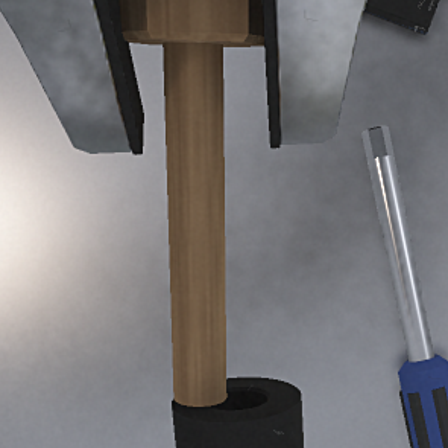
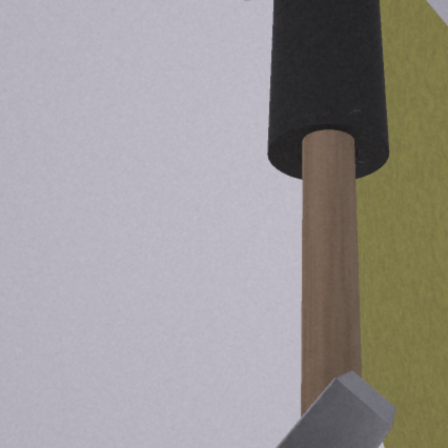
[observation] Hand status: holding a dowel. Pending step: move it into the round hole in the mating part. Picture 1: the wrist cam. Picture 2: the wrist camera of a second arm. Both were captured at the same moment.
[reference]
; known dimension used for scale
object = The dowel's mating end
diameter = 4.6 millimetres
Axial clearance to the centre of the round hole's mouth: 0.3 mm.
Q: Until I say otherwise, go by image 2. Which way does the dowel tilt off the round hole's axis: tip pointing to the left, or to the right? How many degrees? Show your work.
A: Tip at (328, 141)
10 mm back along its center line: (330, 251)
If it were straight, that would be at (330, 248)
The difference has a component of 0.0 px to the right
At about 12.36 px/mm, that's 0.0 / 12.36 = 0.0 mm
Its tail end leans asin(0.0 / 10) = 0° that way
Final answer: 0°
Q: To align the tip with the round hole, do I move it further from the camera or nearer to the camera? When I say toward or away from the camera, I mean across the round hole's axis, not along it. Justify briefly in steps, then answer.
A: Image 2: tip at (328, 141), round hole at (329, 155)
Image 1: tip at (200, 397), round hole at (236, 398)
Let g be the gap along the axis, d the offset away from image 2's camera, and s the offset to the right in image 2
s ≈ 0.0 mm
In image 2 it looks -1.2 mm out along the axis: 0.88 g + 0.48 d = -1.2
In image 1 it looks -3.1 mm across the axis (right is positive): 1.0 d + 0.02 s = -3.1
Solving: g = 0.3 mm, d = -3.1 mm
Final answer: further
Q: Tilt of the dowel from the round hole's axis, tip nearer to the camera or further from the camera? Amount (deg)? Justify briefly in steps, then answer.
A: If it were straight, the dowel would be seen about 60° from end-on
It's seen about 64° from end-on
Its tail end leans 64 - 60 = 4° further from the camera, so its tip points nearer to the camera
Final answer: nearer, 4°
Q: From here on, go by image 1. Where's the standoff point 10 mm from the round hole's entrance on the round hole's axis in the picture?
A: (228, 285)
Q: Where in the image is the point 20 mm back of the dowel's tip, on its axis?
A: (195, 159)
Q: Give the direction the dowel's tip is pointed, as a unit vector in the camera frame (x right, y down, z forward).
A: [-0.02, 0.94, 0.33]
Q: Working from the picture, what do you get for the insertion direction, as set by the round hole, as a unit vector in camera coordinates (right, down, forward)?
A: [0.04, 0.94, 0.33]
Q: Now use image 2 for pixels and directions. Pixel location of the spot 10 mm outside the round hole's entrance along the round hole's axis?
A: (330, 257)
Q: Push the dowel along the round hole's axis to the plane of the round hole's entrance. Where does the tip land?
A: (328, 138)
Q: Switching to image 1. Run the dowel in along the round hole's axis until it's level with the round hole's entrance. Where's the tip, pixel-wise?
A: (200, 400)
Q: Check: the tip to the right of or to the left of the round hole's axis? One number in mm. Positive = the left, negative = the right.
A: 3.1
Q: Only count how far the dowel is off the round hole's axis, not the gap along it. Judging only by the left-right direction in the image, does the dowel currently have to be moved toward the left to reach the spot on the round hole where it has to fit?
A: No
